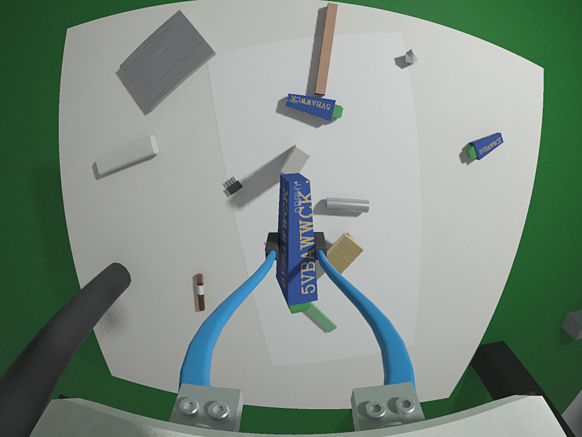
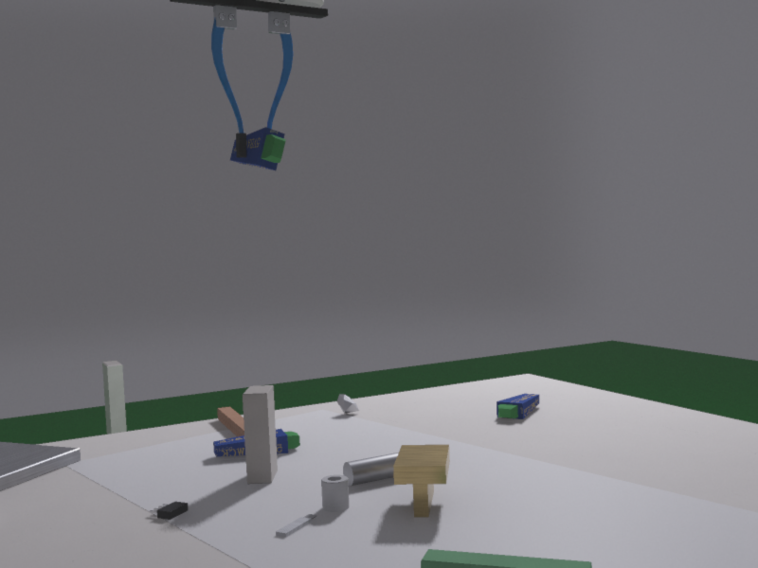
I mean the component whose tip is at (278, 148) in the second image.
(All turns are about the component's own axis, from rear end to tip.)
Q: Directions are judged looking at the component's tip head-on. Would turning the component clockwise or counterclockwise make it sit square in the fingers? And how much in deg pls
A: counterclockwise, 16.1 deg
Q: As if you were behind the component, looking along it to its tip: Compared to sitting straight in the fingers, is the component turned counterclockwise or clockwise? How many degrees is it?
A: counterclockwise, 16.1 deg
